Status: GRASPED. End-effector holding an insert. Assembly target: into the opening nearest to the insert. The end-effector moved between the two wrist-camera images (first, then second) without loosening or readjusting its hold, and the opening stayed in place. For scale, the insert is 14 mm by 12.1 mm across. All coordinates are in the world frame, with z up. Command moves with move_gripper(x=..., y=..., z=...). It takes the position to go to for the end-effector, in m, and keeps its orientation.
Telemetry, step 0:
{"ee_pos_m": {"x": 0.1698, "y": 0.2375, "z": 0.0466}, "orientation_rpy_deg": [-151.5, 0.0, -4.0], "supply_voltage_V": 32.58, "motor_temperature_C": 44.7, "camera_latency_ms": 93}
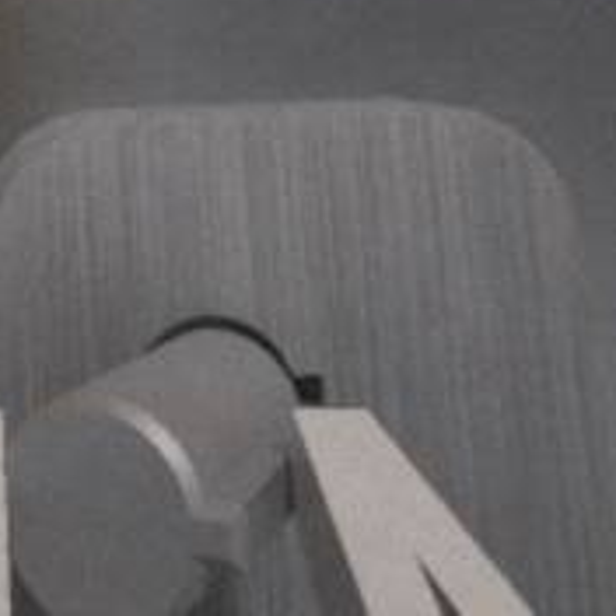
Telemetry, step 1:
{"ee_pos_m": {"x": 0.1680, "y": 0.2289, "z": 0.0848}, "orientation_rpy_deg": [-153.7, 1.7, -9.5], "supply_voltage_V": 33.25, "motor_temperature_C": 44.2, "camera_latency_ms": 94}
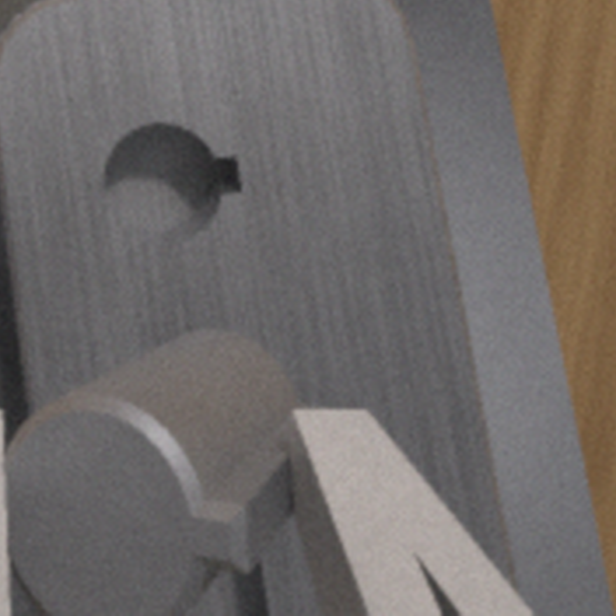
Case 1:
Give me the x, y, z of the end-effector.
{"x": 0.1680, "y": 0.2289, "z": 0.0848}
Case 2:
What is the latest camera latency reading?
94 ms
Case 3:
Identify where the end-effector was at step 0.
{"x": 0.1698, "y": 0.2375, "z": 0.0466}
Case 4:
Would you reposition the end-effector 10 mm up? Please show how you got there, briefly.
Now at {"x": 0.1680, "y": 0.2289, "z": 0.0848}
Move by {"x": 0.0000, "y": 0.0000, "z": 0.0100}
x: 0.1680 + 0.0000 = 0.1680
y: 0.2289 + 0.0000 = 0.2289
z: 0.0848 + 0.0100 = 0.0948
Final answer: move_gripper(x=0.1680, y=0.2289, z=0.0948)
